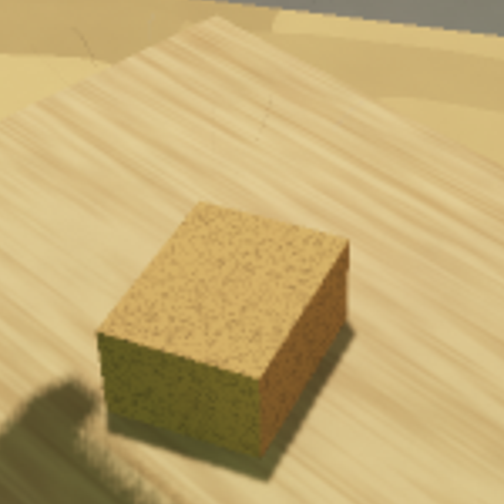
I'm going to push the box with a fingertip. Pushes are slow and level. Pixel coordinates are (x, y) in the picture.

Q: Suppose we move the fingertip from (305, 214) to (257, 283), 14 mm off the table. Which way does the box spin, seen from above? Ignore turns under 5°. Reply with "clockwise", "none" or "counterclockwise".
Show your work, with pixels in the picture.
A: In the picture, it goes mostly down.
The center of mass is at (228, 324).
The push's line passes through the center of mass.
Pushing down, through the center of mass, slides it with almost no turn.
Answer: none
